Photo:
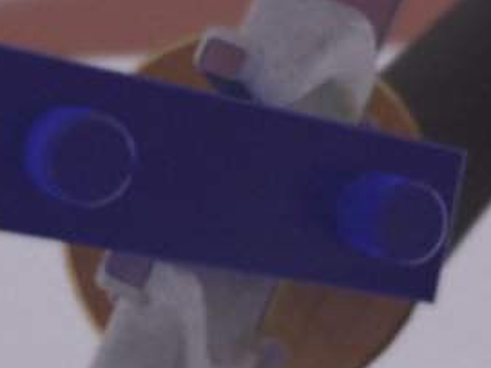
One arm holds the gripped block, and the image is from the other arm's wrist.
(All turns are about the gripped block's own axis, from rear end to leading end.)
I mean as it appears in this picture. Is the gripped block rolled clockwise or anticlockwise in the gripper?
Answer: Anticlockwise
